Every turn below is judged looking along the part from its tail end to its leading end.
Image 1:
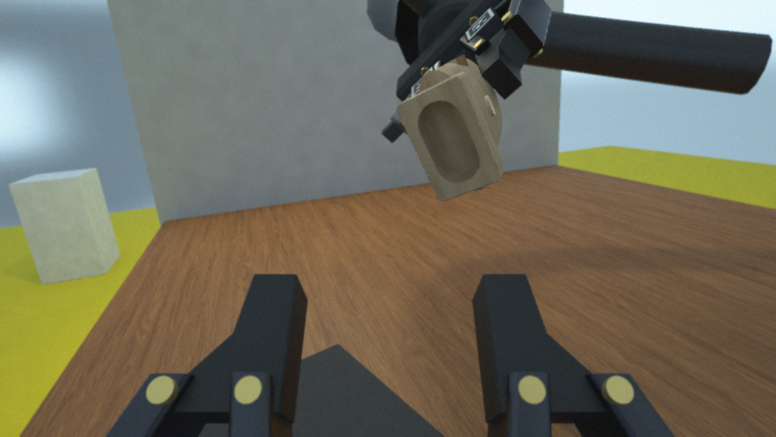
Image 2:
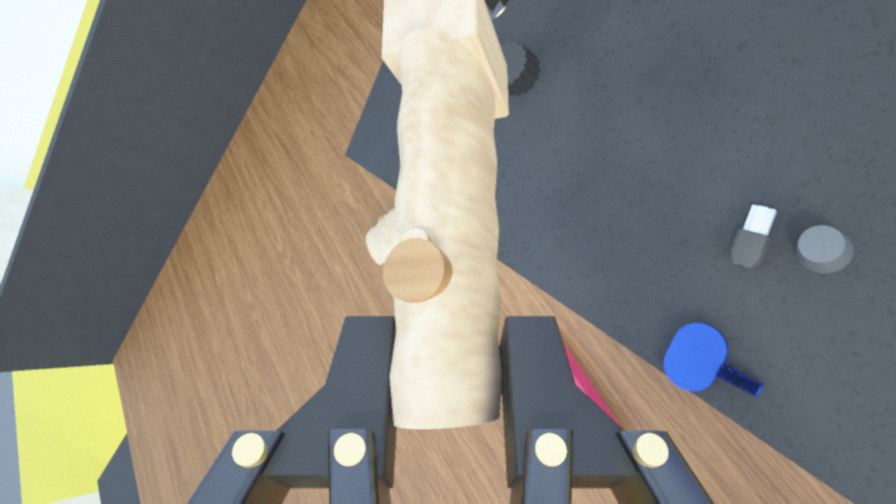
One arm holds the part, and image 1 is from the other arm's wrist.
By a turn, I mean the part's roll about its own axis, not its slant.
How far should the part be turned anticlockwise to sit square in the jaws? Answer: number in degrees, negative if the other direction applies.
-18
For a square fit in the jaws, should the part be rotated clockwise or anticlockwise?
Clockwise
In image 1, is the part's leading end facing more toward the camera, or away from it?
Toward
